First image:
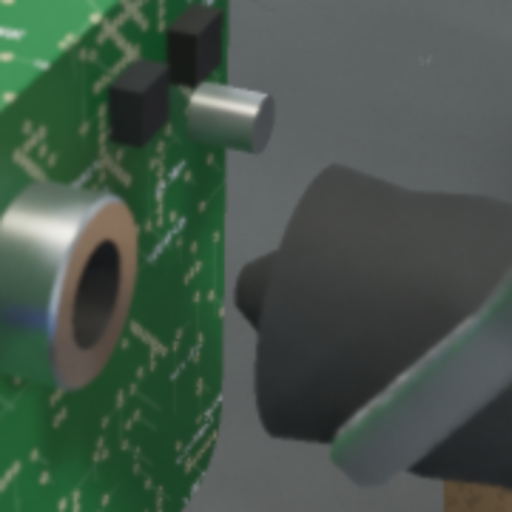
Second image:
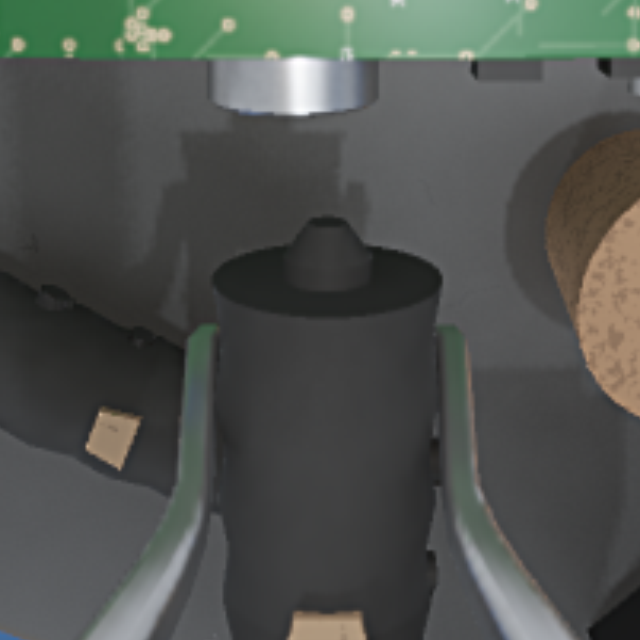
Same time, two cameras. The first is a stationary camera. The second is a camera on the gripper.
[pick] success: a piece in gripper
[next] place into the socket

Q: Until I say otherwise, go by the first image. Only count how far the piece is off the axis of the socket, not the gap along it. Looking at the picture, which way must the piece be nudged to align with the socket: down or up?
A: Down
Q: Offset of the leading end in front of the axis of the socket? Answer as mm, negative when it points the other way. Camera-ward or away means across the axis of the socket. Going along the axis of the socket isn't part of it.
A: -1.5
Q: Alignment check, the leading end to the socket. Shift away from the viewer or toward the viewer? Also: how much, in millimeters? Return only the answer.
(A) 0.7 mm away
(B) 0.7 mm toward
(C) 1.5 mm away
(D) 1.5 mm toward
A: D
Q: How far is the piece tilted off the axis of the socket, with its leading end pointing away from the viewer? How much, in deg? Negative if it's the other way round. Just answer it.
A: 0
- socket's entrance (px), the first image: [96, 294]
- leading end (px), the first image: [243, 285]
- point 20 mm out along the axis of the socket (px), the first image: [331, 353]
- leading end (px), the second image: [327, 222]
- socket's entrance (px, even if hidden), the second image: [293, 100]
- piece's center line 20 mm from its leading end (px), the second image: [327, 413]
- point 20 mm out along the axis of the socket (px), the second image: [294, 300]
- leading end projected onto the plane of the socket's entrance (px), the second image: [327, 104]
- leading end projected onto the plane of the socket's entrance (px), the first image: [113, 254]
